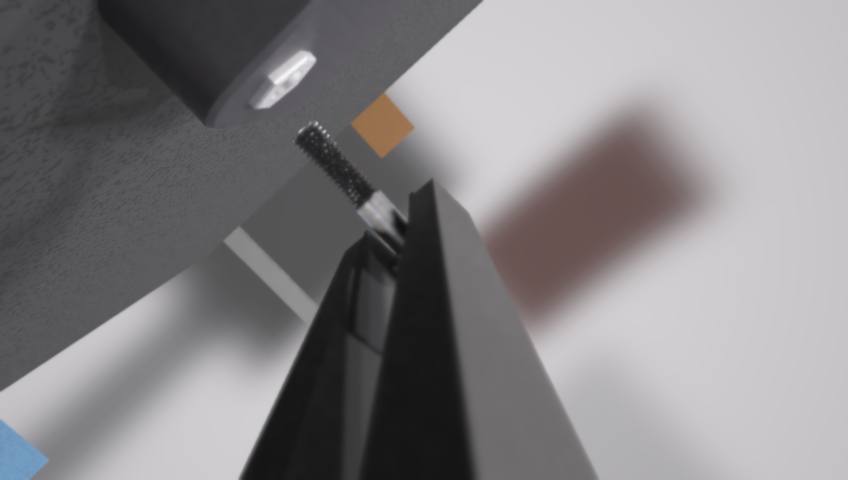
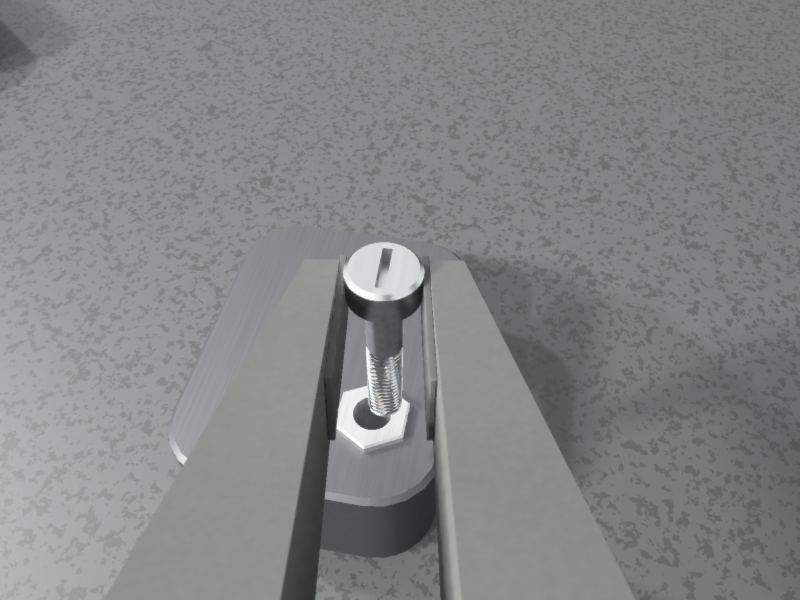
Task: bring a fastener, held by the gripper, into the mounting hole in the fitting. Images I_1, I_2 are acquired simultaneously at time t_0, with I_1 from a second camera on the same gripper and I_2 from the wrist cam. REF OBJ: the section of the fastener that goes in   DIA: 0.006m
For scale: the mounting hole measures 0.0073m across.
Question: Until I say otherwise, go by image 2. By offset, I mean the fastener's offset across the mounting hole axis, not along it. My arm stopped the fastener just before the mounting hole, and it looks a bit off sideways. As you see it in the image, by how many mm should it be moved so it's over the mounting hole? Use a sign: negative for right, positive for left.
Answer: +2 mm
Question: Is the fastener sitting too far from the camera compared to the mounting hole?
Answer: No
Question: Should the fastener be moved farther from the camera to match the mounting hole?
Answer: Yes
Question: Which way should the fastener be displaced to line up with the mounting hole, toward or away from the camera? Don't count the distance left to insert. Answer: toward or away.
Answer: away
